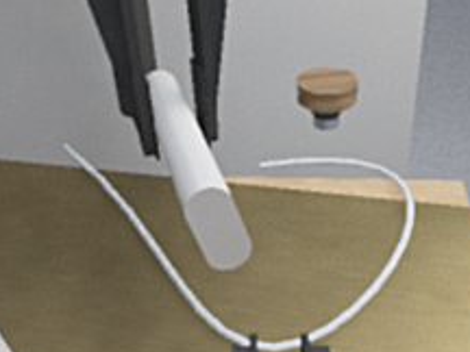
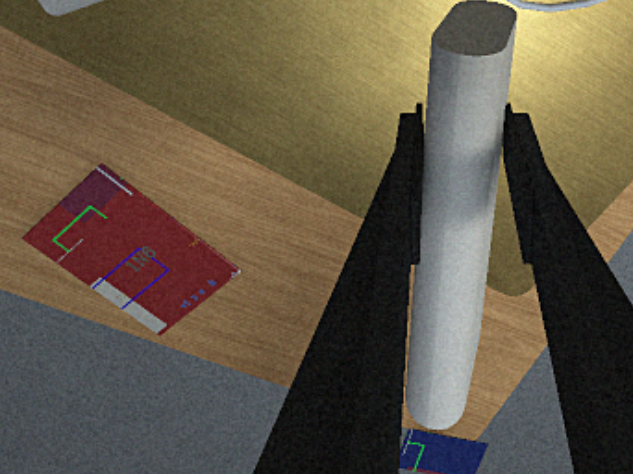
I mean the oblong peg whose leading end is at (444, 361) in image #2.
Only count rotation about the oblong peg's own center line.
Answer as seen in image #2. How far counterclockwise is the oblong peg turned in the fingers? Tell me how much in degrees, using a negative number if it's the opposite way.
-15

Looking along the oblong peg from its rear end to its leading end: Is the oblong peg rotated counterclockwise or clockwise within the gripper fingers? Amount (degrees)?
clockwise, 15°

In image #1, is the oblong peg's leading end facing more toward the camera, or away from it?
toward

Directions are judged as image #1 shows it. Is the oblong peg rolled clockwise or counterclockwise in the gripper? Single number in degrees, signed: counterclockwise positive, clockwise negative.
15

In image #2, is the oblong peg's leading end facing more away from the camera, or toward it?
away
